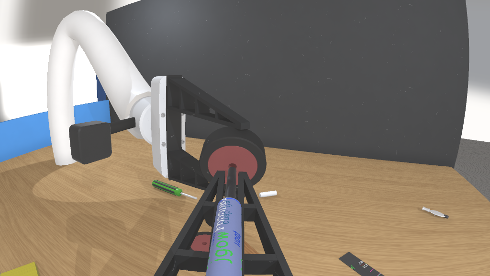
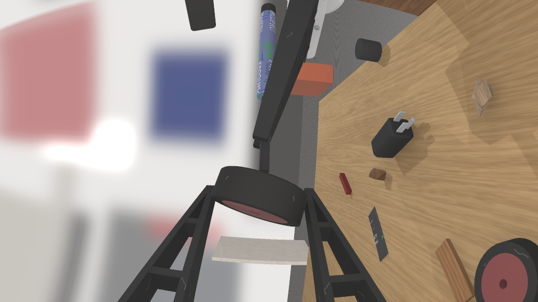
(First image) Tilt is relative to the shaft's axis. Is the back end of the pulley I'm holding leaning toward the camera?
Yes.
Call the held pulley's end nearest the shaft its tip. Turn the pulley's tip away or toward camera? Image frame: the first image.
toward
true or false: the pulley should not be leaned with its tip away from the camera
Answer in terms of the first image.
true
